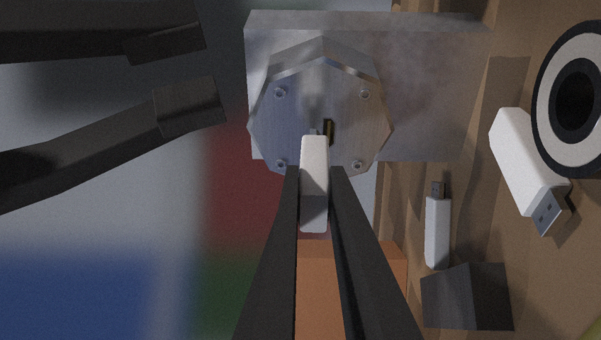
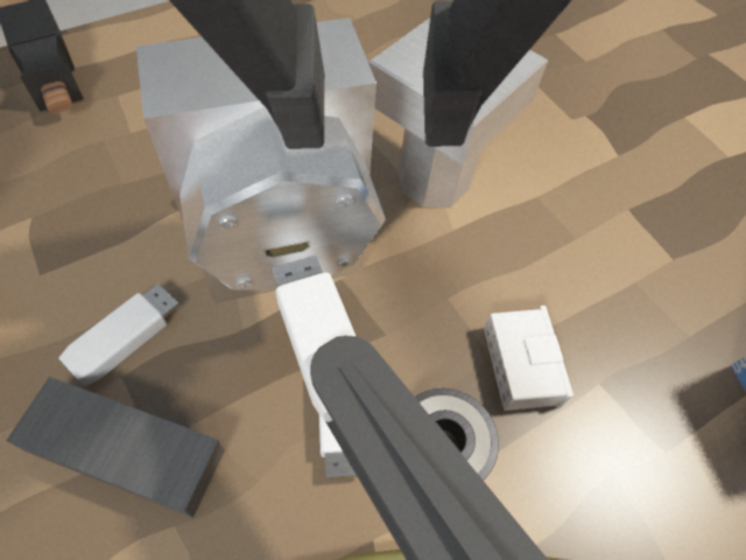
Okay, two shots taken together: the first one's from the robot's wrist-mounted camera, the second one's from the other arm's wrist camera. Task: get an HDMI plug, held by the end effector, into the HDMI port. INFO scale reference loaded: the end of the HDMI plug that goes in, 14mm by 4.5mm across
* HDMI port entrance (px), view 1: [328, 133]
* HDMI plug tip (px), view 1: [314, 143]
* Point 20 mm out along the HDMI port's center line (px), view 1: [330, 158]
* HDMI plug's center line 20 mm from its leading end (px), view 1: [314, 167]
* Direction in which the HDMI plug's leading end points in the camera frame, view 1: [0.03, -0.49, 0.87]
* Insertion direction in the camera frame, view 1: [0.01, -0.58, 0.82]
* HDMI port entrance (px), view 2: [287, 250]
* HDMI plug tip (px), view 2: [294, 264]
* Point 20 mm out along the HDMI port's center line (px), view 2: [300, 301]
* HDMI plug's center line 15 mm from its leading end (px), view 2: [309, 303]
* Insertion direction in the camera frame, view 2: [-0.26, -0.83, 0.49]
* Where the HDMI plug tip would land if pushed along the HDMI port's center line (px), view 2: [288, 238]
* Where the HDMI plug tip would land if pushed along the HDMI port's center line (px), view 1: [314, 131]

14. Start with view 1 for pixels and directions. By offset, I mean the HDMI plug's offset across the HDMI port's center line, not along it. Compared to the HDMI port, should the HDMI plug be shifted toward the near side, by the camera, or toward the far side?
Toward the far side, 1.2 mm.

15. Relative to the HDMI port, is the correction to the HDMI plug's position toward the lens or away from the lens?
Away from the lens

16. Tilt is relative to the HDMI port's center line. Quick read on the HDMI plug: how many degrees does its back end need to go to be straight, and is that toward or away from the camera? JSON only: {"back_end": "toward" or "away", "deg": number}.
{"back_end": "away", "deg": 6}

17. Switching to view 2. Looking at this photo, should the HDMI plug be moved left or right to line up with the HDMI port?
It should be moved left.

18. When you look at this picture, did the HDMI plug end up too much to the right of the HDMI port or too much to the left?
right

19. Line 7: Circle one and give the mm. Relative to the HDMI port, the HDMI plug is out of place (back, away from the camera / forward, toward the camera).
Forward, toward the camera, 6.2 mm

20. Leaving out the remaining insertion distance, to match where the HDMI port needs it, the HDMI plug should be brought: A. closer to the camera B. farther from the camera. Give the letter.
B
